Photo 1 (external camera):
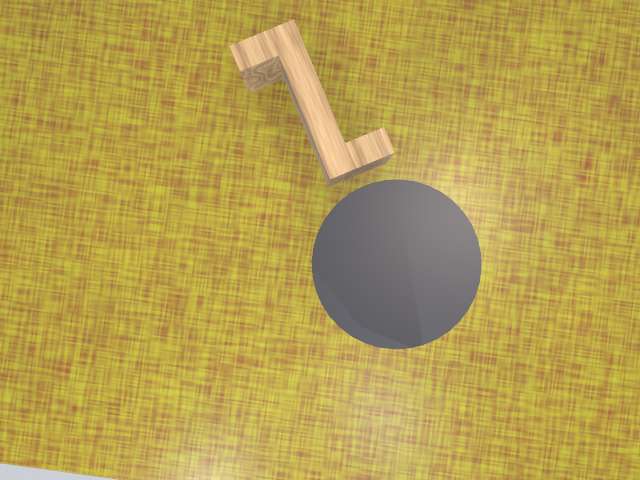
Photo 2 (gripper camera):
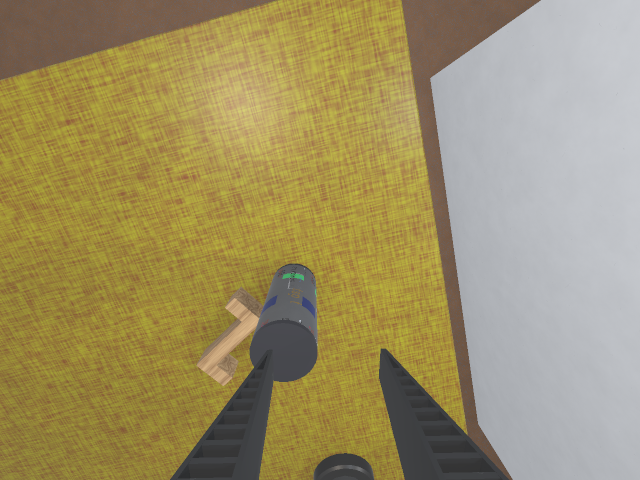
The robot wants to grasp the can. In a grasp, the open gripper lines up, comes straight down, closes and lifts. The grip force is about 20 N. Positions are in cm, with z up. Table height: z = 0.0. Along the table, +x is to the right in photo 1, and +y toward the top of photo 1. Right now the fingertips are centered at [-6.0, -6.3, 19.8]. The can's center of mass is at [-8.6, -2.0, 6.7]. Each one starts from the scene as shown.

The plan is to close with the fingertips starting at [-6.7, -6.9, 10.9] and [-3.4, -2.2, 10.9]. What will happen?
The fingers miss it, and close on air.

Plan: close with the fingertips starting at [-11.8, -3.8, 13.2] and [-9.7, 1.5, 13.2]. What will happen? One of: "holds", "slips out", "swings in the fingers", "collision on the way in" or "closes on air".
slips out

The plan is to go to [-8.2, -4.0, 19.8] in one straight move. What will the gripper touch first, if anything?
Nothing

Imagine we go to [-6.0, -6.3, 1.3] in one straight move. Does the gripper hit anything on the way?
Yes

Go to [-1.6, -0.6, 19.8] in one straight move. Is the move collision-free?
Yes.
